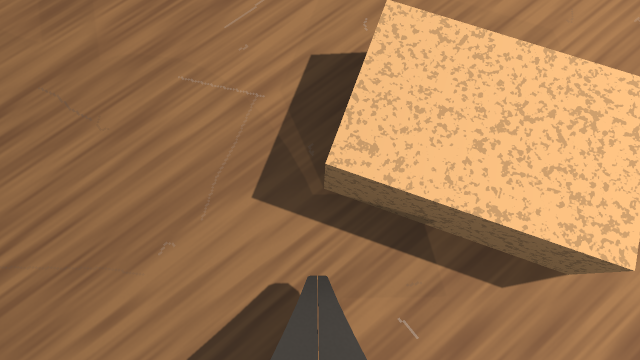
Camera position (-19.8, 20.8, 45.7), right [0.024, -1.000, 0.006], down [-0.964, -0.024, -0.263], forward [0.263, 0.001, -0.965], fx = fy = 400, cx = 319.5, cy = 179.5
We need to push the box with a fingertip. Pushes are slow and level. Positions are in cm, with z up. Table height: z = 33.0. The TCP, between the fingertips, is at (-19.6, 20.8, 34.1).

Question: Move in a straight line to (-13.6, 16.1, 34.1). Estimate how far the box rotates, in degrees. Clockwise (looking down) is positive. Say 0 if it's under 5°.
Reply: 33

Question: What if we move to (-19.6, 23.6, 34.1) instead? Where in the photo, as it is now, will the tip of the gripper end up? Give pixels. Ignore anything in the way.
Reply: (218, 278)
